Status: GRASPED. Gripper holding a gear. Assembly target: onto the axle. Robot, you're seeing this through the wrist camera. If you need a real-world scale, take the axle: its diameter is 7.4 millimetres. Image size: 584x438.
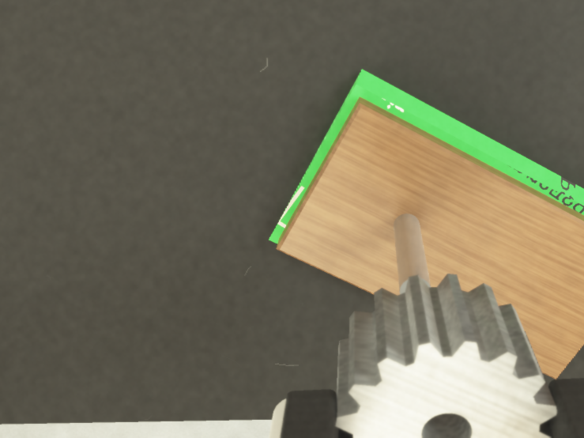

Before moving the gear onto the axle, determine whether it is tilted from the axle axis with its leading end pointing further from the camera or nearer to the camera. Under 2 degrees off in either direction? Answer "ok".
ok
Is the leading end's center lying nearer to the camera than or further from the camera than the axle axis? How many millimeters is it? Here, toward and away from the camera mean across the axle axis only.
Further, 4.7 mm
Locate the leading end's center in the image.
[432, 354]
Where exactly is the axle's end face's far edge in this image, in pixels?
[417, 304]
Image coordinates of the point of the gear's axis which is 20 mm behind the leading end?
[446, 431]
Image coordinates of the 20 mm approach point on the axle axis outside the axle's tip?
[423, 348]
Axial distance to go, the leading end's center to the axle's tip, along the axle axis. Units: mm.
16.5 mm
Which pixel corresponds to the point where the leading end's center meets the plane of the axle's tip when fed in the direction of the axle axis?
[425, 307]
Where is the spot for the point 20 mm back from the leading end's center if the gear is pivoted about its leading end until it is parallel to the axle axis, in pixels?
[444, 430]
